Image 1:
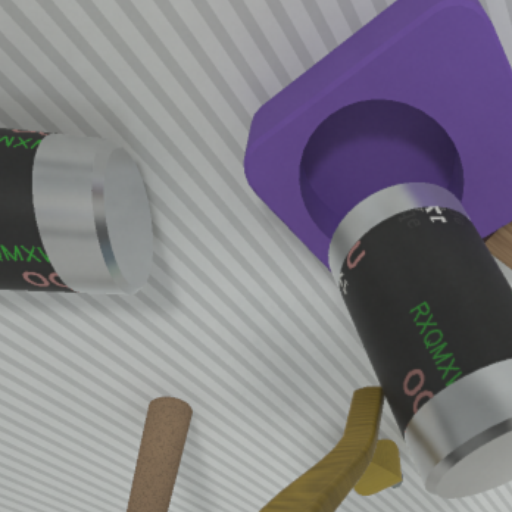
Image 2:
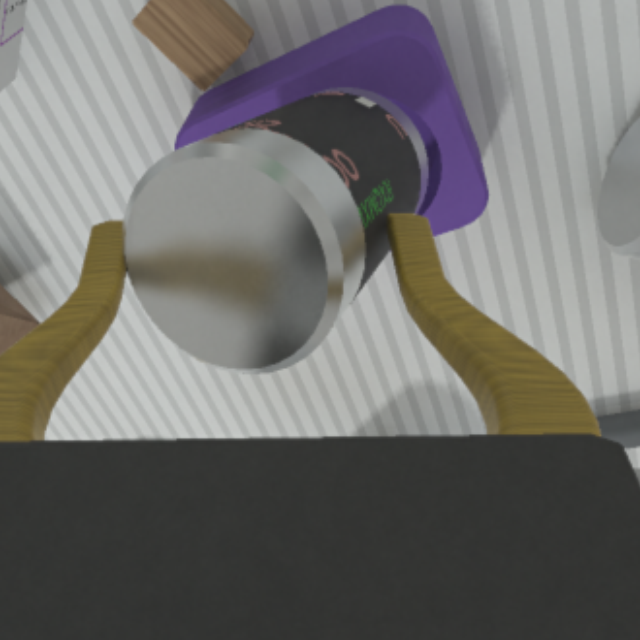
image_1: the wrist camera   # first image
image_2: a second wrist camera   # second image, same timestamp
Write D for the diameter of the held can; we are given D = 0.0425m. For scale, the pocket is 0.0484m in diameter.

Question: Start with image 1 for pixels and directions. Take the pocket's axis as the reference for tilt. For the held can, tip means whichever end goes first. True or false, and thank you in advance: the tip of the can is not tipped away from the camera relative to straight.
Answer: True

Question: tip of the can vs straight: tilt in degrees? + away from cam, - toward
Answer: -13°

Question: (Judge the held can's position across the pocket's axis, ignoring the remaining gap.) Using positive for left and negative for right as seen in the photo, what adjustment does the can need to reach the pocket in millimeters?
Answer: +1.8 mm

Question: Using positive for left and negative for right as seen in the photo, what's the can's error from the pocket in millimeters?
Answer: -1.8 mm

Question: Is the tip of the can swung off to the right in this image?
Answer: No.

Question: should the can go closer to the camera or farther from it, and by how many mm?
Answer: closer to the camera, 8.5 mm

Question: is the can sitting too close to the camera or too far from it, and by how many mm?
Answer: too far from the camera, 8.5 mm

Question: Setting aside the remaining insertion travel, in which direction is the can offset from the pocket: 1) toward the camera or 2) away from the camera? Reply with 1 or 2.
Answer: 2
